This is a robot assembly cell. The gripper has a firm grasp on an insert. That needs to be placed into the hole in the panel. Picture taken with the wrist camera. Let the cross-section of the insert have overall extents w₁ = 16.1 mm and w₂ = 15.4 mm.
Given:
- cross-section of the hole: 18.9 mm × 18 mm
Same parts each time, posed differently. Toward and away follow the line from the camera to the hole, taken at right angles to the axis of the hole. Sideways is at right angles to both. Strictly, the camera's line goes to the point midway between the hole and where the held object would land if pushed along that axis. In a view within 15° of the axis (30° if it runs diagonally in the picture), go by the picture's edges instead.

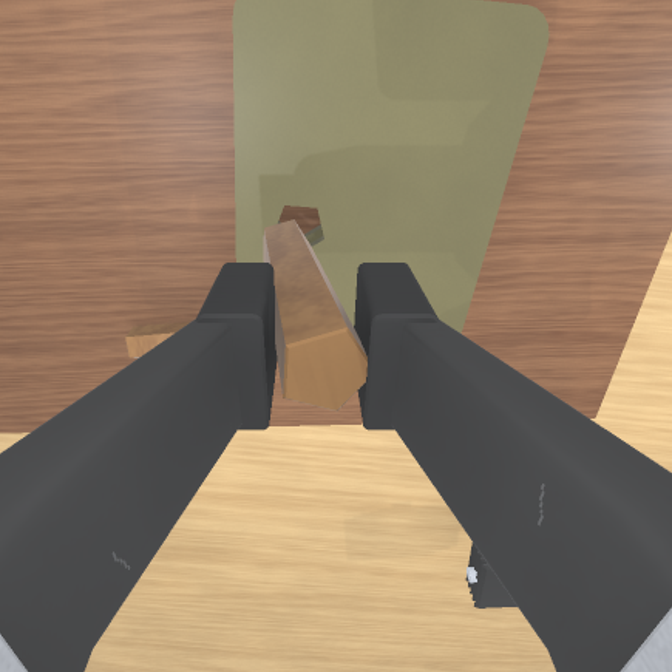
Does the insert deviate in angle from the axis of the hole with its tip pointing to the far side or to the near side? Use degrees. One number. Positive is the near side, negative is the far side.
-4
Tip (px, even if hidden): (284, 243)

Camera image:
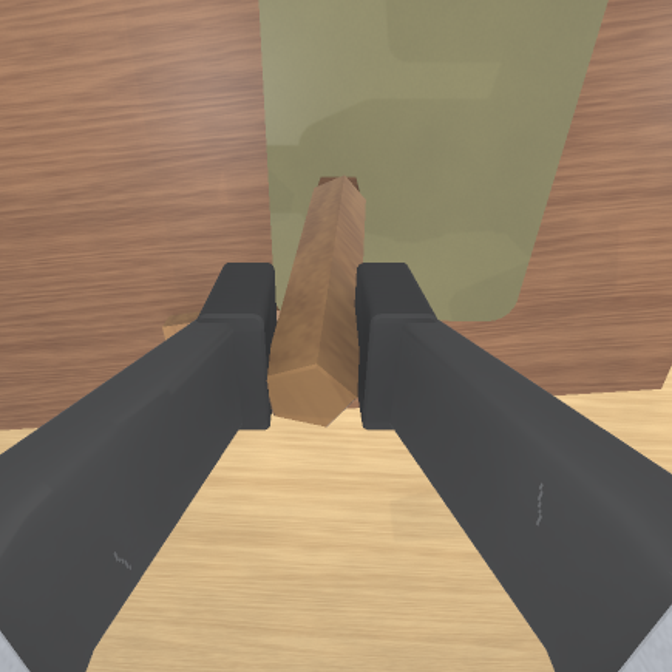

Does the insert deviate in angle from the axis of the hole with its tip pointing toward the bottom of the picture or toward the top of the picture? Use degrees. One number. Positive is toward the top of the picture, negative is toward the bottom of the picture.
9
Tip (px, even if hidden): (338, 201)

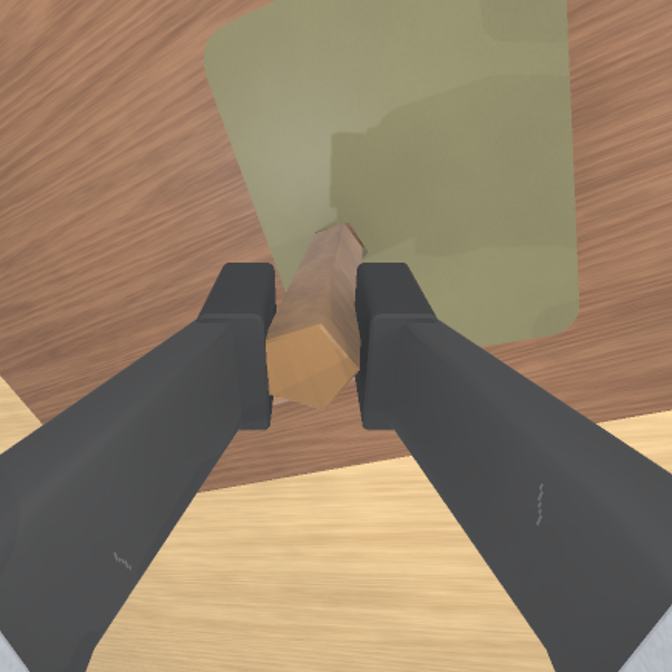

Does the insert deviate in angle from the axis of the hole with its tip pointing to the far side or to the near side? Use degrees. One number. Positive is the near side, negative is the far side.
-5
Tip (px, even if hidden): (336, 247)

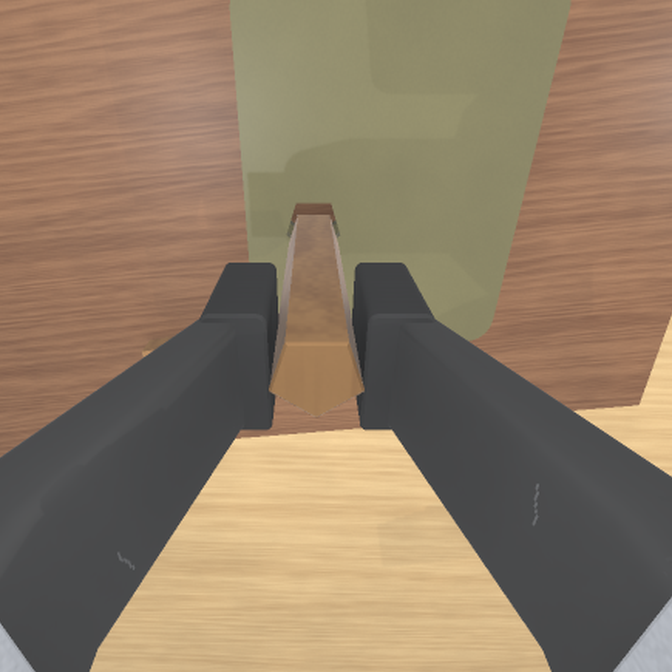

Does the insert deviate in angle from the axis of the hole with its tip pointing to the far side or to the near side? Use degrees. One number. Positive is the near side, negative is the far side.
0
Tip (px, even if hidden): (313, 235)

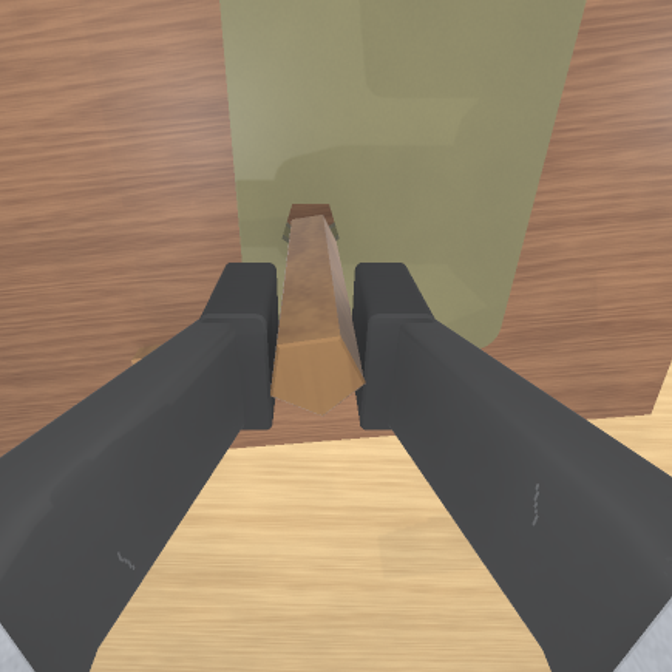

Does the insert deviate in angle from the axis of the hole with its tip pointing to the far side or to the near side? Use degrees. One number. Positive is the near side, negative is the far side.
-1
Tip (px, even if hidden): (310, 237)

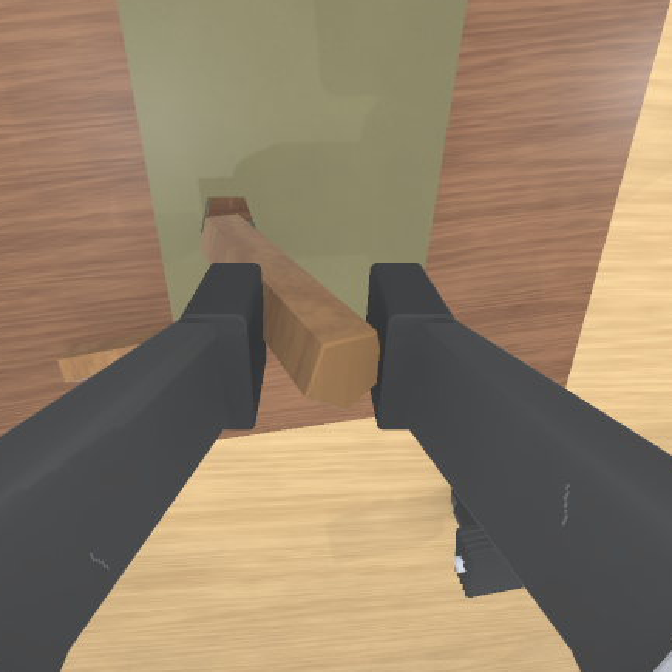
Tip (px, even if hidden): (224, 237)
